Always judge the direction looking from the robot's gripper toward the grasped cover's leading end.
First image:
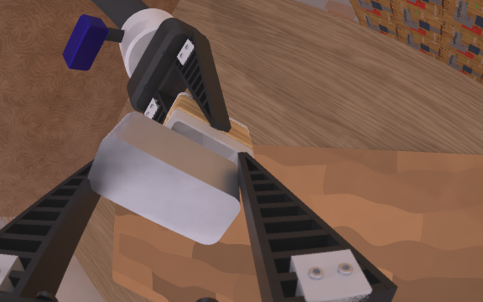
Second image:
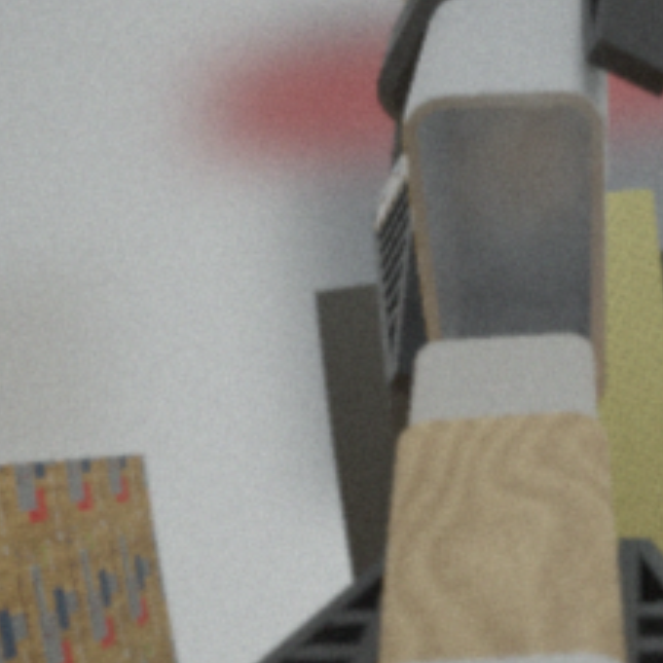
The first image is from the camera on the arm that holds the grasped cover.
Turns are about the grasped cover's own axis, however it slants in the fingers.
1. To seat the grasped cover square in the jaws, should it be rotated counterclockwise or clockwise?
counterclockwise
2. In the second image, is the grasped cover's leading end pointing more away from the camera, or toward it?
toward
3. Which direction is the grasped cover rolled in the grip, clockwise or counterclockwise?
clockwise
